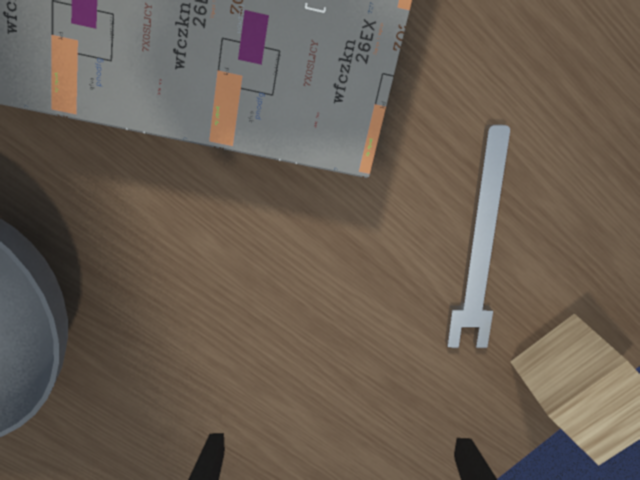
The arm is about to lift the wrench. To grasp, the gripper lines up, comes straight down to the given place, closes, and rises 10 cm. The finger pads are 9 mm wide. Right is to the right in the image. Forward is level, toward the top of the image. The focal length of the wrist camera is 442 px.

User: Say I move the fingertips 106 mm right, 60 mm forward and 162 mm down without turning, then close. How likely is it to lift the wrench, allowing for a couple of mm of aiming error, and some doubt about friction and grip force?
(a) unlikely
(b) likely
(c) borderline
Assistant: c
